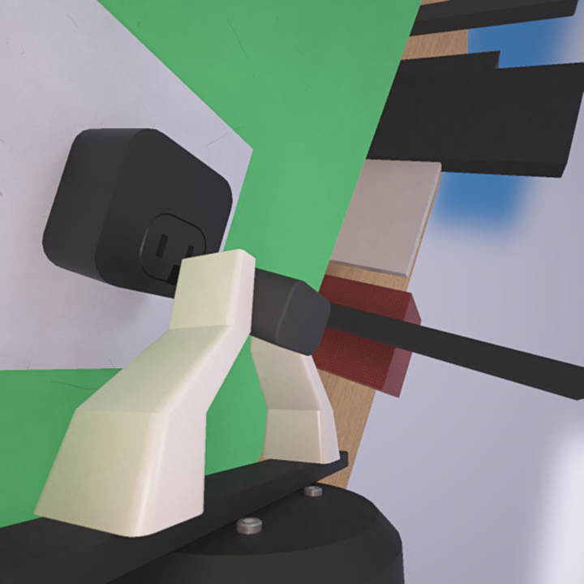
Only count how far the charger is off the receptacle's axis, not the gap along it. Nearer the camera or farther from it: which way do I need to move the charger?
Farther from it.
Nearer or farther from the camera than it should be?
nearer
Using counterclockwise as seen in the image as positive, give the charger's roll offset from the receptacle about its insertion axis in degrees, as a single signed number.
-6.6
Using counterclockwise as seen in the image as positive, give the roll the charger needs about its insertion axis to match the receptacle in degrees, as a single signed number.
6.6
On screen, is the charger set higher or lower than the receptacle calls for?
lower
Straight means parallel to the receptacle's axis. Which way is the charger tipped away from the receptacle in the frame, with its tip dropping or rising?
rising
